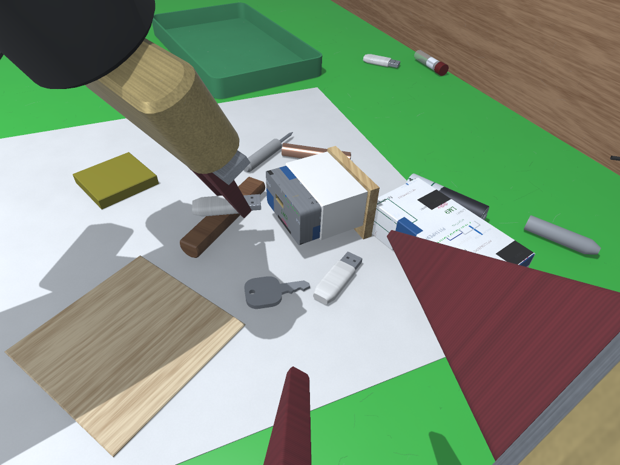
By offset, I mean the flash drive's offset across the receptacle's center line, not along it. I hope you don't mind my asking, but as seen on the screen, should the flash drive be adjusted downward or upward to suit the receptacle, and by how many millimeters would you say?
Downward, 3.1 mm
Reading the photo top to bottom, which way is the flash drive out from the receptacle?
Toward the top
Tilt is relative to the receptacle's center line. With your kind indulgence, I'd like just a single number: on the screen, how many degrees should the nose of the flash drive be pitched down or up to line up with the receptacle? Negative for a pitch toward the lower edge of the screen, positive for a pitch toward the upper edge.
+12°
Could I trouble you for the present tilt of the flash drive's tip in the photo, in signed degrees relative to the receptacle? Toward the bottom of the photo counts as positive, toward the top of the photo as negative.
+12°
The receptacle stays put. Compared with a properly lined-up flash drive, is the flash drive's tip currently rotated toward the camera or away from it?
The tip is rotated 17° toward the camera.
